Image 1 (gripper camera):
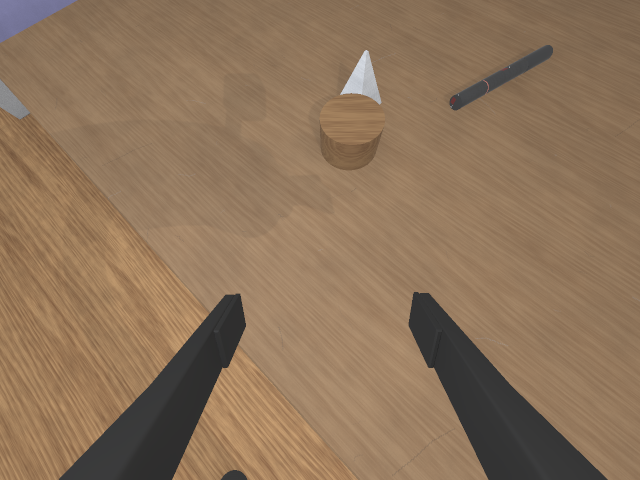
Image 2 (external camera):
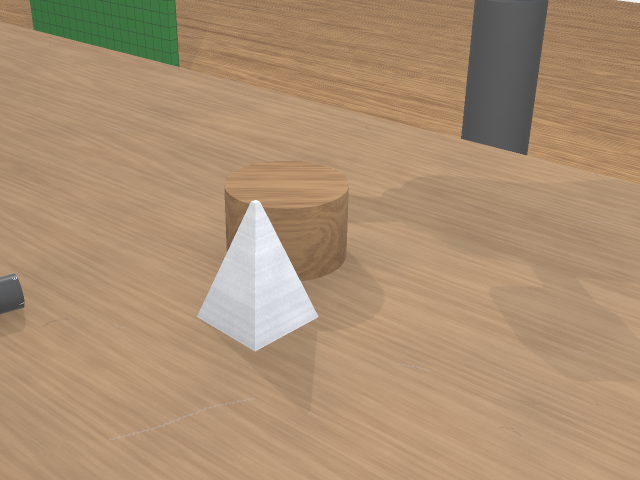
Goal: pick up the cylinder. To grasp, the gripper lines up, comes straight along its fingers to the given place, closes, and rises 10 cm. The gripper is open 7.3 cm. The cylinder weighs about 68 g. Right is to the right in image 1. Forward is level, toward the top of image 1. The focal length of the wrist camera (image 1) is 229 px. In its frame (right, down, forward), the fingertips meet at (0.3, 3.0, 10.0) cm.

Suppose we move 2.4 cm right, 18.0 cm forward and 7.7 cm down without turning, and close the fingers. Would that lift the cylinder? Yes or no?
Yes
